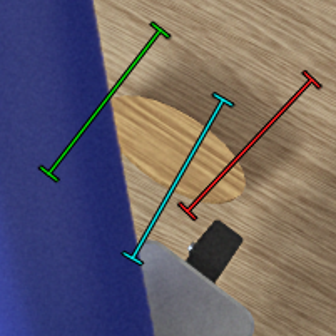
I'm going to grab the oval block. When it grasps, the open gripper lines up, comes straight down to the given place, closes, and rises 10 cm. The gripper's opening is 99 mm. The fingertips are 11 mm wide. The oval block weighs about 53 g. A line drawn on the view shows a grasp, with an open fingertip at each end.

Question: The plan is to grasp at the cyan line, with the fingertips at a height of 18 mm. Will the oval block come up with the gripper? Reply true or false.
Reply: true
